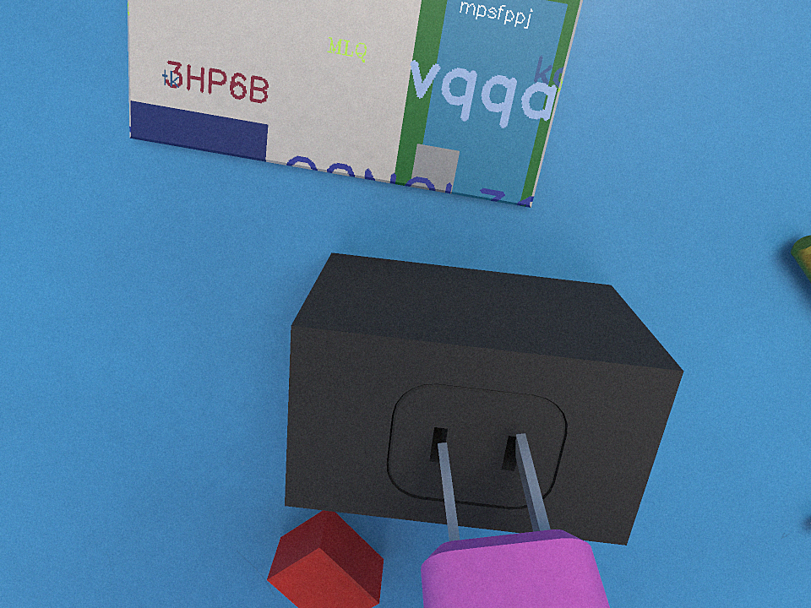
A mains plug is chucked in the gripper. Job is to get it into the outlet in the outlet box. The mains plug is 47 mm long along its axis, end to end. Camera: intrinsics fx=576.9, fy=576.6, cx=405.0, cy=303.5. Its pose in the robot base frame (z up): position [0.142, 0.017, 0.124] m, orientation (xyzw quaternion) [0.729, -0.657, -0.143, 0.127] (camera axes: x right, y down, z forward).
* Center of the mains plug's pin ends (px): (481, 447)
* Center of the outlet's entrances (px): (475, 449)
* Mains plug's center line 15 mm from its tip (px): (497, 534)
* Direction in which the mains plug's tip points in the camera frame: [-0.06, -0.65, 0.75]
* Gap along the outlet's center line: 0.35 cm
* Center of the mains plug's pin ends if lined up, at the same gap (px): (476, 462)
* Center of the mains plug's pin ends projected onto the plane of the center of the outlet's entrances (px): (479, 435)

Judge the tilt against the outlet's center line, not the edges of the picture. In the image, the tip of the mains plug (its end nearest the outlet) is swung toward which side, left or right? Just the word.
left

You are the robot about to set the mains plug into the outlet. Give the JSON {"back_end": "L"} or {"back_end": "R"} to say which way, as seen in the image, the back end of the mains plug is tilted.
{"back_end": "R"}

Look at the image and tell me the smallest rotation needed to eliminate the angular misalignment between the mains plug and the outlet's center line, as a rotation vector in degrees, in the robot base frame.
[-8, 18, 0]

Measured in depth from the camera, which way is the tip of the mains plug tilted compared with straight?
Toward the camera

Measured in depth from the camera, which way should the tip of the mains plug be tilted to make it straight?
Away from the camera

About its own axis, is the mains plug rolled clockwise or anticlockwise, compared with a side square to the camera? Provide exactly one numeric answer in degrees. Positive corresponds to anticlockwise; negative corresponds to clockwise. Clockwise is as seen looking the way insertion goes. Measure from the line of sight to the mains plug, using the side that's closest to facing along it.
-5

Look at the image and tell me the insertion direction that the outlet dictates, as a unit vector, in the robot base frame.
[0.00, 0.00, -1.00]

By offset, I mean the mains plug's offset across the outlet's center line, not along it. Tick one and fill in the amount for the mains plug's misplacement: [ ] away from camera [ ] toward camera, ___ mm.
Toward camera, 2.7 mm

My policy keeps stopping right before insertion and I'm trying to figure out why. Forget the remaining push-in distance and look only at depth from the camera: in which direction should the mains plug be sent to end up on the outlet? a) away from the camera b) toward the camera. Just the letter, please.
a

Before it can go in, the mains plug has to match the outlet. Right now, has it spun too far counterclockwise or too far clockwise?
counterclockwise

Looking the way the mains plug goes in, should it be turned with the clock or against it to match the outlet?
With it
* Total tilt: 20 degrees
